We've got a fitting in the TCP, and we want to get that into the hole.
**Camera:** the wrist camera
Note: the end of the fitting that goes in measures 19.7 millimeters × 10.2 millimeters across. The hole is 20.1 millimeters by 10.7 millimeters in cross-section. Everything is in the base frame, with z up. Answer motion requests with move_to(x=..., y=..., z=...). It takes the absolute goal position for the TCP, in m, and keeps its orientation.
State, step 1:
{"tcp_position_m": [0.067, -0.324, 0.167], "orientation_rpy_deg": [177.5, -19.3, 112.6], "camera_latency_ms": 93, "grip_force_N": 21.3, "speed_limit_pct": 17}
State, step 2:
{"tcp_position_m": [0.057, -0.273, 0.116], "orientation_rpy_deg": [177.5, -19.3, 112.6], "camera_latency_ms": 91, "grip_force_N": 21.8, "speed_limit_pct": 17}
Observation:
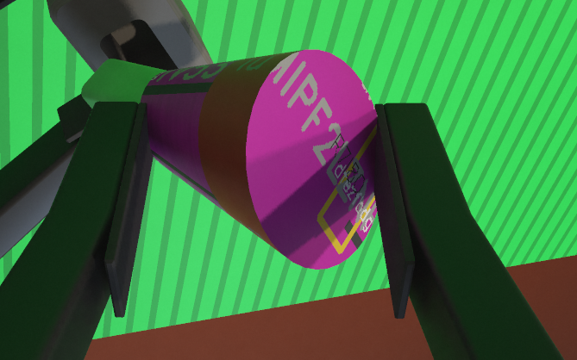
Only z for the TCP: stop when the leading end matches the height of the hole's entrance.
move_to(x=0.057, y=-0.273, z=0.107)
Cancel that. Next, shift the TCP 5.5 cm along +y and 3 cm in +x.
move_to(x=0.087, y=-0.218, z=0.116)
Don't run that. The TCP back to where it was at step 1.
move_to(x=0.067, y=-0.324, z=0.167)
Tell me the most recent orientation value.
[177.5, -19.3, 112.6]
